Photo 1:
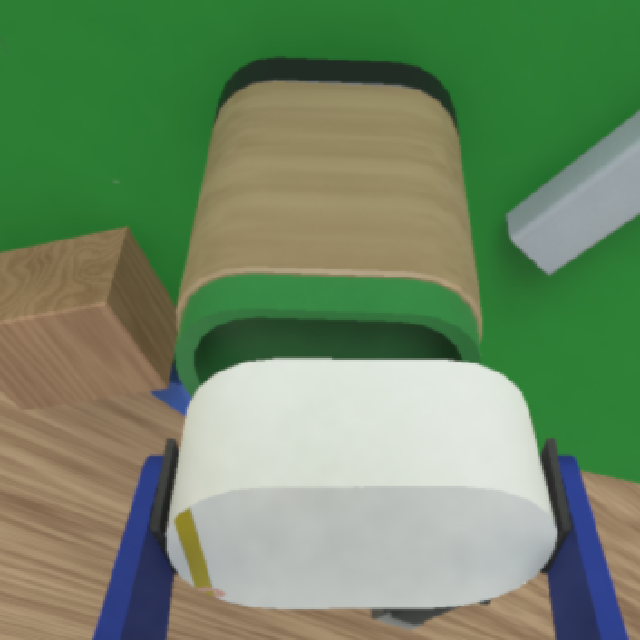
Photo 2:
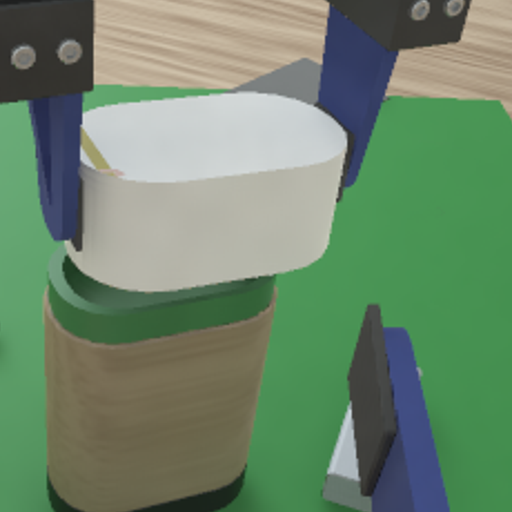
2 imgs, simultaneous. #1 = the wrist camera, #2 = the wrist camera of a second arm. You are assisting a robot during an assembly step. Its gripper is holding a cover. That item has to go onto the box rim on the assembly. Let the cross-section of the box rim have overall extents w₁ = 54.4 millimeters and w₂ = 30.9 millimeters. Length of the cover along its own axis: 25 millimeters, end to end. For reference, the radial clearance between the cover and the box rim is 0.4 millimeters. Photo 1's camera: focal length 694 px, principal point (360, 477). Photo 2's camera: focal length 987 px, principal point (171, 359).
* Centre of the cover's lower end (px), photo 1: (358, 433)
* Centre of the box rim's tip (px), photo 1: (329, 374)
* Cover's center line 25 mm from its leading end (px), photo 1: (362, 553)
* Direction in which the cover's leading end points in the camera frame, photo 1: [-0.03, -0.80, 0.60]
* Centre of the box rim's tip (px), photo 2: (164, 262)
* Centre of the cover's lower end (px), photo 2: (198, 238)
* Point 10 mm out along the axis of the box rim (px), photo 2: (167, 227)
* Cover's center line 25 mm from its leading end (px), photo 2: (208, 135)
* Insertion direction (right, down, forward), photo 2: [-0.07, 0.73, 0.67]
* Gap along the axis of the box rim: 9 mm
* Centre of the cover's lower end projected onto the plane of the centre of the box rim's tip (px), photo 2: (194, 271)
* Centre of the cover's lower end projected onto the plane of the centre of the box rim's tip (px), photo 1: (358, 393)
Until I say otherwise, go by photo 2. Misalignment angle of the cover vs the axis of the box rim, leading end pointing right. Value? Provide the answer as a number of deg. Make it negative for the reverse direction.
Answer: 1
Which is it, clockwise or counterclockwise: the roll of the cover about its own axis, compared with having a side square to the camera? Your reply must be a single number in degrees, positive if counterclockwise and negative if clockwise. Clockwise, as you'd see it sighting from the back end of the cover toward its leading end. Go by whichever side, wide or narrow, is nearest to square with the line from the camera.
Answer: 25
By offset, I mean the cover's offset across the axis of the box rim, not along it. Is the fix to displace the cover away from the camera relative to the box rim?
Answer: Yes
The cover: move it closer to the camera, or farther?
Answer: Farther
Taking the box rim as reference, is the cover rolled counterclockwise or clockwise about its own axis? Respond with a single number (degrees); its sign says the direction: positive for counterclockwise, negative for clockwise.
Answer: 0
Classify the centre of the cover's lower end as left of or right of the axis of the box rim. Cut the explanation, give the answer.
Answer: Right
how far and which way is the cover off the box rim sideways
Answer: 7 mm right
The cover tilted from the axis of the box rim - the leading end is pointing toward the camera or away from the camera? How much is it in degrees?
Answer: Toward, 4 deg
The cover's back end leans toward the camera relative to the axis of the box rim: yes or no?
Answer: No
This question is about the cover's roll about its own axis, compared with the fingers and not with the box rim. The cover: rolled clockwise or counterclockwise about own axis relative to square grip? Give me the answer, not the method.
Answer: Clockwise
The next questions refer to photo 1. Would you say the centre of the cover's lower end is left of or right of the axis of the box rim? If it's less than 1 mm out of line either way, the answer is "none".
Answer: Right
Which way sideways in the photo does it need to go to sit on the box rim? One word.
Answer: left
